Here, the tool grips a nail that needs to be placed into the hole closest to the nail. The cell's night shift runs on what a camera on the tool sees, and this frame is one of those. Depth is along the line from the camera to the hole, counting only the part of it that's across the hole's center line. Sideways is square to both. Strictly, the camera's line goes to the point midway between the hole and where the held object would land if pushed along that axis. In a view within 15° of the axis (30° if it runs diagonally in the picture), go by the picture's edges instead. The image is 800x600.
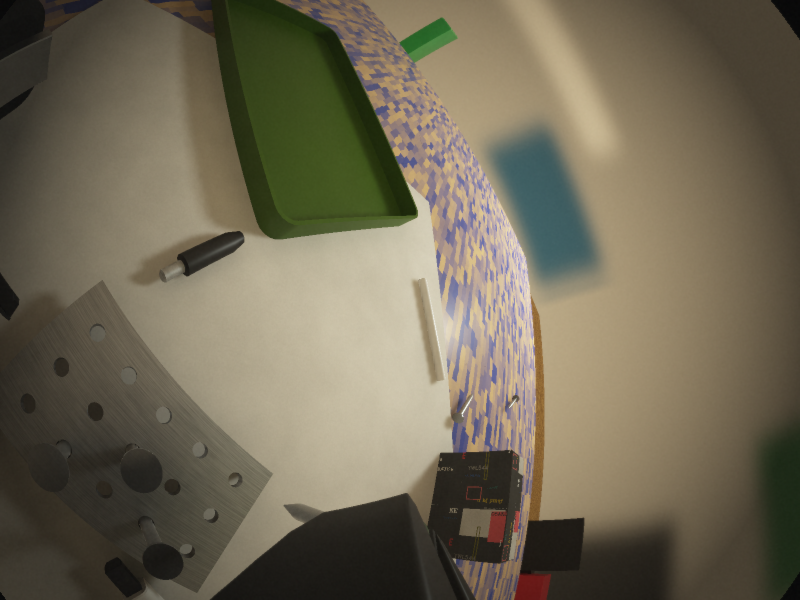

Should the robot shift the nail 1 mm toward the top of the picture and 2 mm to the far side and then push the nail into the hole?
No. That move goes the wrong way. Shift the nail 1 mm toward the top of the picture and 2 mm to the near side. Then slide it straight in.
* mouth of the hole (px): (235, 479)
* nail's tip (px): (284, 505)
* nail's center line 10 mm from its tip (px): (305, 514)
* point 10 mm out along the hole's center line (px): (247, 485)
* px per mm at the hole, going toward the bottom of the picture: 2.6
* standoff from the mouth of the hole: 32 mm
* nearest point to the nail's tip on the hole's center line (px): (281, 501)
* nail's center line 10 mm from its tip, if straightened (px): (305, 514)
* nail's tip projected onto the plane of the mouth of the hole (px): (238, 483)
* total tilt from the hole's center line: 1 deg
